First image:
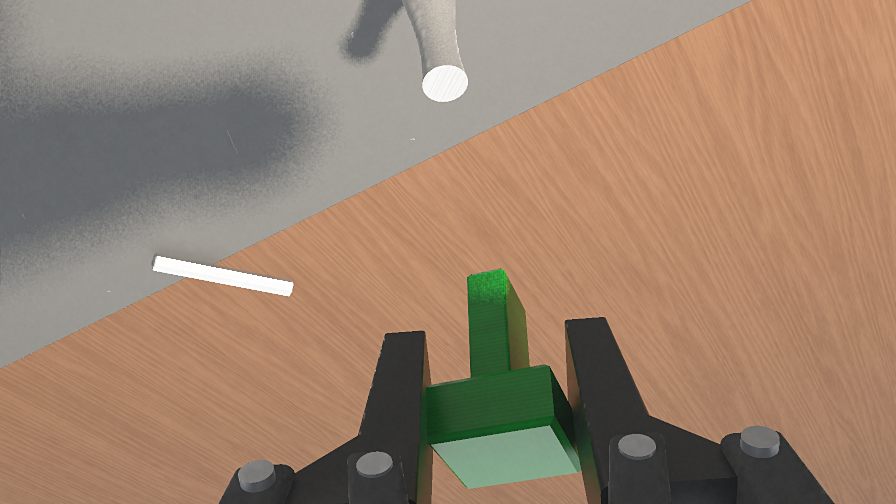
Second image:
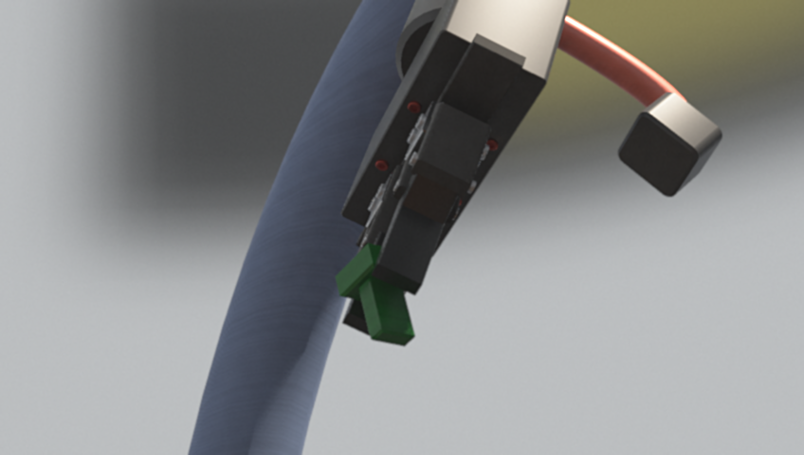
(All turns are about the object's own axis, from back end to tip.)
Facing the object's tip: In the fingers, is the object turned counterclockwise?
no
